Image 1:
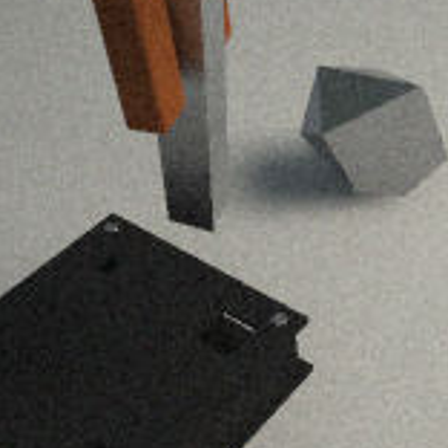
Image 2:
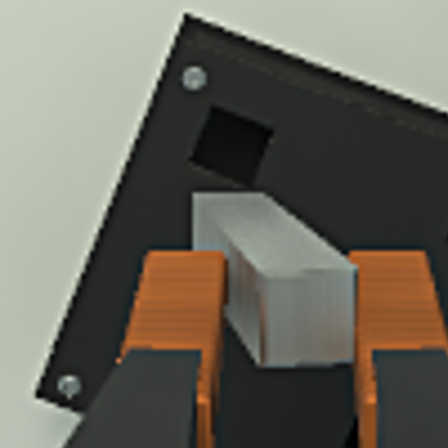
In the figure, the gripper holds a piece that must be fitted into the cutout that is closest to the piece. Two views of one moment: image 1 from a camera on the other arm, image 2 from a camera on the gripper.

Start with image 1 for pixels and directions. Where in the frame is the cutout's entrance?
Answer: [225, 331]
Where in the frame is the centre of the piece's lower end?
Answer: [199, 210]
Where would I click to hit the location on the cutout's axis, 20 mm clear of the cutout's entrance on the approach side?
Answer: [214, 279]
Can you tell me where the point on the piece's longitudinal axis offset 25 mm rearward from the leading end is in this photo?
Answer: [193, 135]
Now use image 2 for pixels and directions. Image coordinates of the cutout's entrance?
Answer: [231, 148]
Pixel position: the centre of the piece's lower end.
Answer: [227, 226]
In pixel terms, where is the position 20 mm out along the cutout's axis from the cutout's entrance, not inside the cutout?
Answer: [226, 182]
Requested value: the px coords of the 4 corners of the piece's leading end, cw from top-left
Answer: [195, 197], [257, 195], [258, 255], [196, 257]
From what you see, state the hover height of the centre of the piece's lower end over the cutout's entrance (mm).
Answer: 44
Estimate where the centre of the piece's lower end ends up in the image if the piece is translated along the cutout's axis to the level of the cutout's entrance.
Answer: [236, 145]
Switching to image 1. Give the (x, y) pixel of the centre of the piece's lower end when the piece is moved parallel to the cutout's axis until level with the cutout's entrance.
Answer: [226, 334]
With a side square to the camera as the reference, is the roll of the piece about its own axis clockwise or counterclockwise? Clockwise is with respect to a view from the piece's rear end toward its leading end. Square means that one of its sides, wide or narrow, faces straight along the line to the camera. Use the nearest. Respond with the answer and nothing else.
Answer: clockwise
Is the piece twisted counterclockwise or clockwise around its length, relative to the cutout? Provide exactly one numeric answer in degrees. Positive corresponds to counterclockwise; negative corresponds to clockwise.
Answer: 22
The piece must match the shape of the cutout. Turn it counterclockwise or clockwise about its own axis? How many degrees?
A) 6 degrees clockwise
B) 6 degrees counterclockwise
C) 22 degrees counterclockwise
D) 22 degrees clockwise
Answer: D
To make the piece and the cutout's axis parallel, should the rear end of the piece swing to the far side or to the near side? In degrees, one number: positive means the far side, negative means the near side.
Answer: 14
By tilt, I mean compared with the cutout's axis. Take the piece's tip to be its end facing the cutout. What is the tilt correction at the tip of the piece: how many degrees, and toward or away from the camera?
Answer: 14° toward the camera
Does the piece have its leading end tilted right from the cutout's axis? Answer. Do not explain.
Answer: no
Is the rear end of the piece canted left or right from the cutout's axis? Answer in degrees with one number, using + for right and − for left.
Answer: 5
